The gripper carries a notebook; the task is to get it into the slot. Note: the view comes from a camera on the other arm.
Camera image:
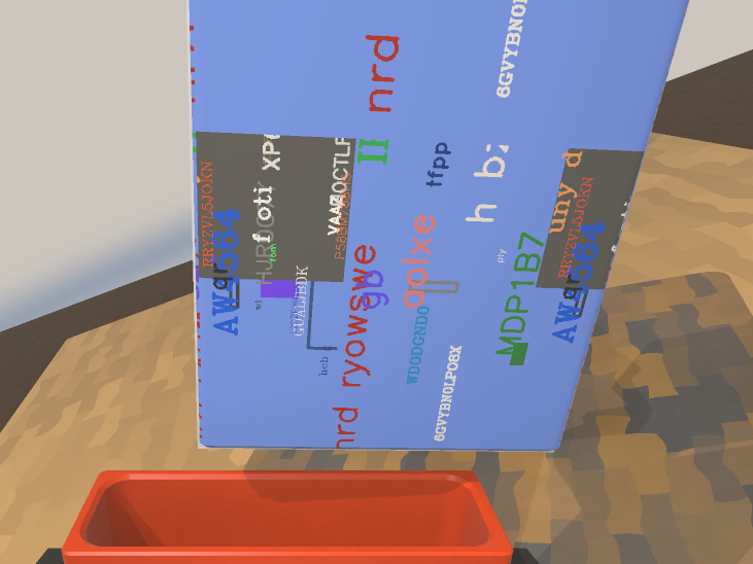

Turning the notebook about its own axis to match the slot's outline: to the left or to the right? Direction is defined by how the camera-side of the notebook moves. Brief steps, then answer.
Across its tip, its midline runs from [203, 430] to [542, 434]
Matched to the slot, that would run from [204, 425] to [545, 438]
So it's rolled about 3° to the right
So: Left
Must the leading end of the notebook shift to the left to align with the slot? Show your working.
Tip at [375, 432], slot at [287, 507]
Gap along the axis ≈ 10.2 mm
Pushed straight in, it lands at [372, 478]
Its miss has a component of 83.8 px to the right
Scale that way ≈ 5.46 px/mm
Offset = 83.8 / 5.46 = 15.3 mm
So: Yes
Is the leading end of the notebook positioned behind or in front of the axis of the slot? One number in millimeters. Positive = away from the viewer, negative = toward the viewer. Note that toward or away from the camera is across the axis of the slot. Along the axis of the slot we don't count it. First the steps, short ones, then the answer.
Tip at [375, 432], slot at [287, 507]
Gap along the axis ≈ 10.2 mm
Pushed straight in, it lands at [372, 478]
Its miss has a component of 33.5 px away from the viewer
Scale that way ≈ 3.31 px/mm
Offset = 33.5 / 3.31 = 10.1 mm
So: 10.1
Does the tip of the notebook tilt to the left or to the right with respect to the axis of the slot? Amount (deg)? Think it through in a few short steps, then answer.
Tip at [375, 432]
50 mm back along its center line: [413, 138]
If it were straight, that would be at [398, 137]
The difference has a component of 15.6 px to the right
At about 6.95 px/mm, that's 15.6 / 6.95 = 2.2 mm
Its back end leans asin(2.2 / 50) = 3° that way, so its tip points to the left
So: Left, 3°
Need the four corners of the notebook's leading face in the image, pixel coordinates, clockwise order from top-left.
[205, 413], [528, 418], [556, 452], [200, 448]
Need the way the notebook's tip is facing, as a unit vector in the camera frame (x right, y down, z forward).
[-0.04, 0.90, 0.44]
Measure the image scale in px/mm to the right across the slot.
5.6
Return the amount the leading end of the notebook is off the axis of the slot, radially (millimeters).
18.4 mm
